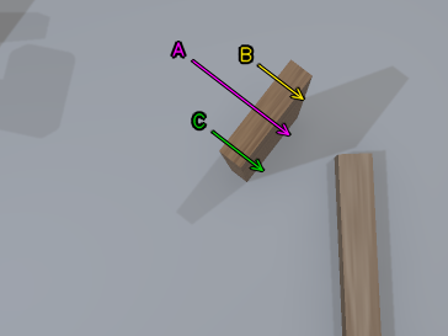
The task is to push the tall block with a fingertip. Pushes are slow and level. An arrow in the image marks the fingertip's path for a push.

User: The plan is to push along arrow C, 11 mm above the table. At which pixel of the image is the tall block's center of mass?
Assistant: [265, 131]

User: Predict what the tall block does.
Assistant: It slides, and turns counterclockwise by about 40° (seen from above).
